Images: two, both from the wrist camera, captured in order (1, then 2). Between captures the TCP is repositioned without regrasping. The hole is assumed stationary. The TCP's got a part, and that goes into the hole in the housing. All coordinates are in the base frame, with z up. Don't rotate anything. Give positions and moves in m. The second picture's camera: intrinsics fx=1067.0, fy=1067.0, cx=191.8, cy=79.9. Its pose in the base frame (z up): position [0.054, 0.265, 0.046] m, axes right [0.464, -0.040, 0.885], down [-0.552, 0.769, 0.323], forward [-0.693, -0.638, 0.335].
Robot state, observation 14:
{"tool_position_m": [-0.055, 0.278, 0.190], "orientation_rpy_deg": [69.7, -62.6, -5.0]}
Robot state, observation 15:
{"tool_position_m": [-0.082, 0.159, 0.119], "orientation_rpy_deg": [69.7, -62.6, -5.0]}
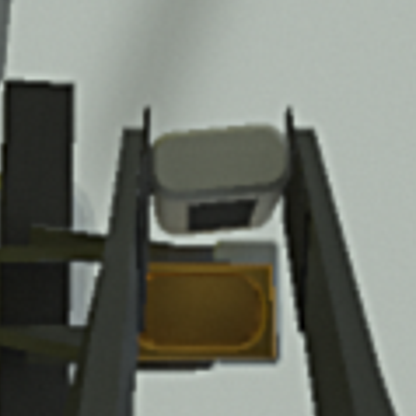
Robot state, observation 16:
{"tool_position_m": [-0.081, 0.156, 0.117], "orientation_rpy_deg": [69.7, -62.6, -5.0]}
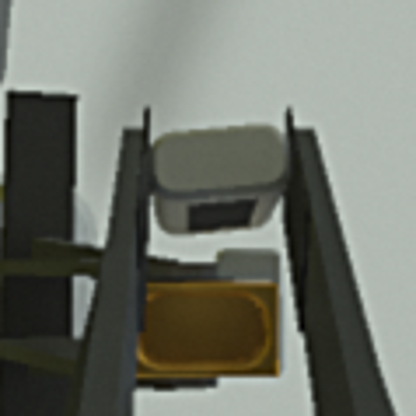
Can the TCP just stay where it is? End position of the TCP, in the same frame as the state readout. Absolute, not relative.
[-0.081, 0.156, 0.117]

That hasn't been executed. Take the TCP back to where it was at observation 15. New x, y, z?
[-0.082, 0.159, 0.119]
